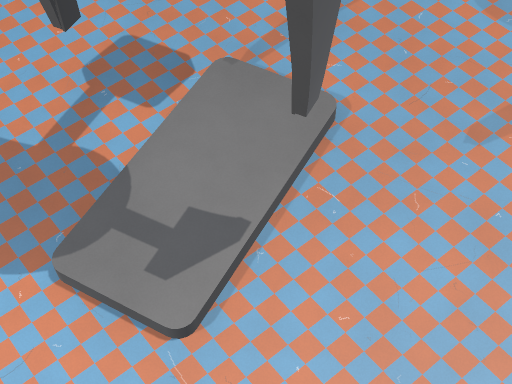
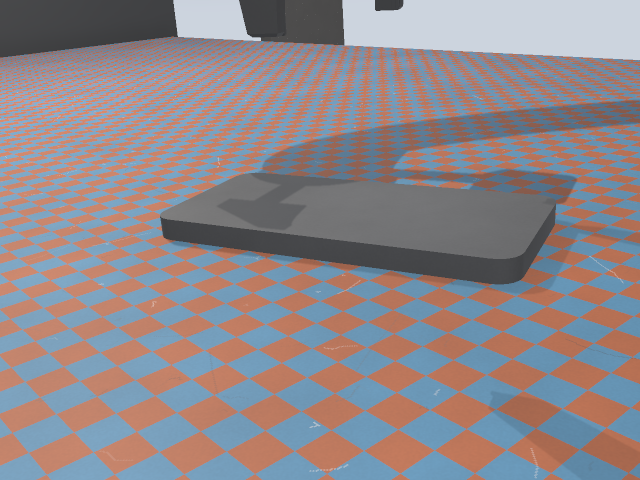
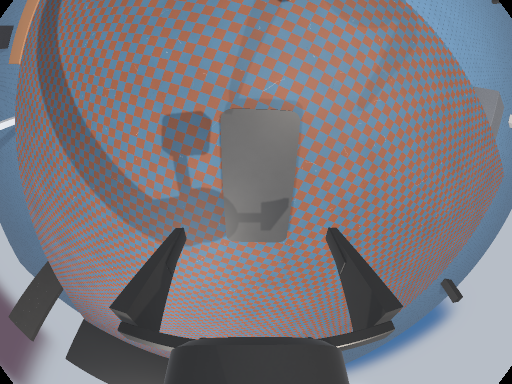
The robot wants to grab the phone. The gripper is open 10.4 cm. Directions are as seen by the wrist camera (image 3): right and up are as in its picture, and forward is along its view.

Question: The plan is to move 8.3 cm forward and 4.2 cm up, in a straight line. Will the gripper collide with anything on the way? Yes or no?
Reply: Yes
